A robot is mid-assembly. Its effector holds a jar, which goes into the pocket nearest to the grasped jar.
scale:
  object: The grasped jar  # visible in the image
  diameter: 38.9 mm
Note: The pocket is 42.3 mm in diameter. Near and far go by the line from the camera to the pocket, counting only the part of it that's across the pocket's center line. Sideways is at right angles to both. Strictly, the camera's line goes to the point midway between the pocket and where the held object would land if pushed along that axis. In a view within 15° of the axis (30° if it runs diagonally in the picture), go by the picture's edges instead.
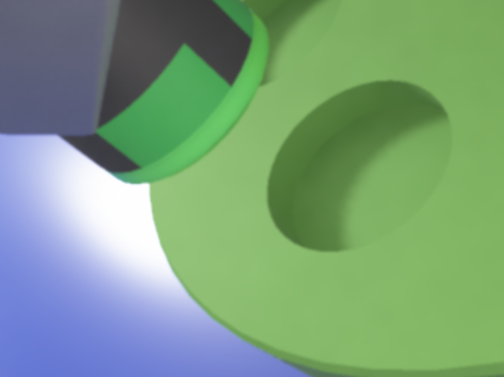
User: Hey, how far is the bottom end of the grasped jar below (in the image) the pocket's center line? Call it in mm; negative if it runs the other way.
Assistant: 10.6

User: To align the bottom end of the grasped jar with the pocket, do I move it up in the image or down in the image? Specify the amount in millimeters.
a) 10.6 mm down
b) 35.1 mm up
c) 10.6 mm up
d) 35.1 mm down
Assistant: c

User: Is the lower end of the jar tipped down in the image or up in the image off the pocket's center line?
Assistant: down

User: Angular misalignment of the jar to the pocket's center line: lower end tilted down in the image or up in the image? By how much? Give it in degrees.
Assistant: down, 3°

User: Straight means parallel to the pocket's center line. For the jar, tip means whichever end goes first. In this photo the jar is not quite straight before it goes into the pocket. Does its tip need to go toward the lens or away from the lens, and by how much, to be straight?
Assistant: Away from the lens, 5°

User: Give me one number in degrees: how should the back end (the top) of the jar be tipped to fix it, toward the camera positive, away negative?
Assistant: +5°

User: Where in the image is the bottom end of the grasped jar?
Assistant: [186, 103]

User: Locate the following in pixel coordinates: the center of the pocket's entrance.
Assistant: [349, 163]

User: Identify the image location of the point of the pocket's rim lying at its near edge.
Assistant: [416, 212]

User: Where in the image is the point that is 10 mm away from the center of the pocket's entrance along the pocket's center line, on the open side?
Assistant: [323, 142]

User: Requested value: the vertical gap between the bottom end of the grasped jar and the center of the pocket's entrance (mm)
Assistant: 44.9 mm

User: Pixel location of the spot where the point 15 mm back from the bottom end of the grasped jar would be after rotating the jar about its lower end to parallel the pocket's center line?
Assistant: [130, 61]

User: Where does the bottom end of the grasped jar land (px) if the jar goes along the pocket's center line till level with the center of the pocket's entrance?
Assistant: [321, 206]

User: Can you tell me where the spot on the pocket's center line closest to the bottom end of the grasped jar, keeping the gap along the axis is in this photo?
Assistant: [218, 53]
